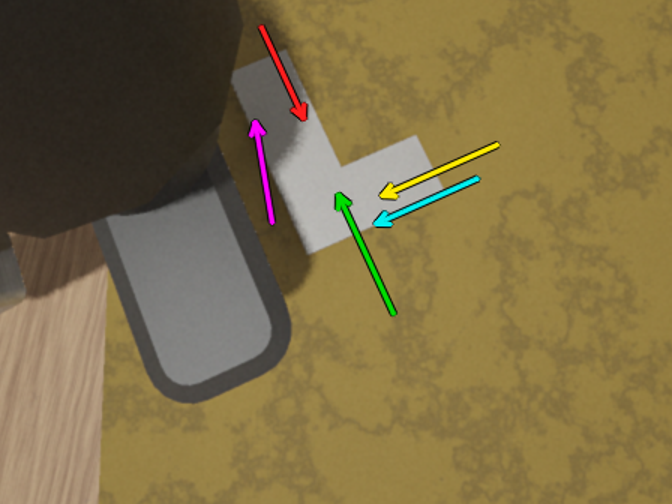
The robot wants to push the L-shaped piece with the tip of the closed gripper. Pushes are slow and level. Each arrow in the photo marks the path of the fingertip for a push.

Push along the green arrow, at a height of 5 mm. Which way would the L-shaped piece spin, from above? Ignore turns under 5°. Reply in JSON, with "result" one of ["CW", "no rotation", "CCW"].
{"result": "no rotation"}
